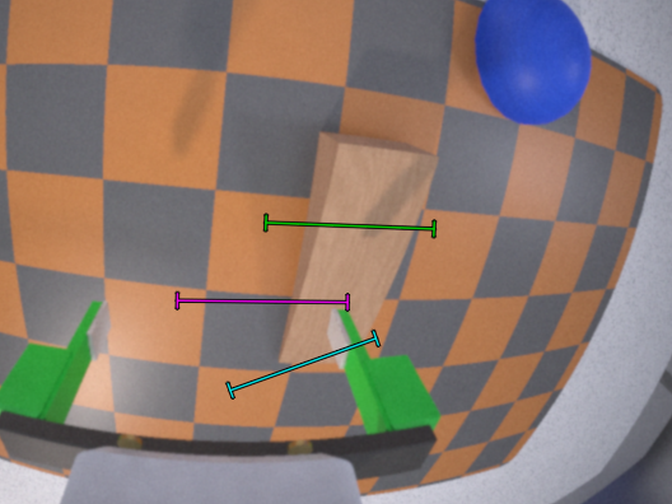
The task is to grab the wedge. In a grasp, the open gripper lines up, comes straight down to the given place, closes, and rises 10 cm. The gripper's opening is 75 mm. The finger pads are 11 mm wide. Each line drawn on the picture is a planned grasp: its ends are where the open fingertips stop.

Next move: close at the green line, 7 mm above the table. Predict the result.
It's held firmly, and lifts cleanly.
